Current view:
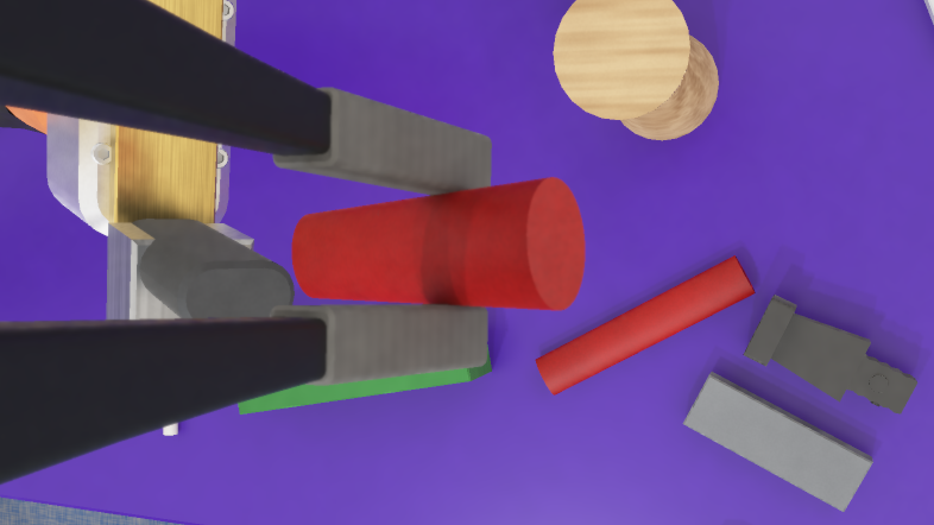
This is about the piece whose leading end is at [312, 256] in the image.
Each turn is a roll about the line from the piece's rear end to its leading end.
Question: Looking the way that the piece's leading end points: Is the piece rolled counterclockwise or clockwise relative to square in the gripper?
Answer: counterclockwise
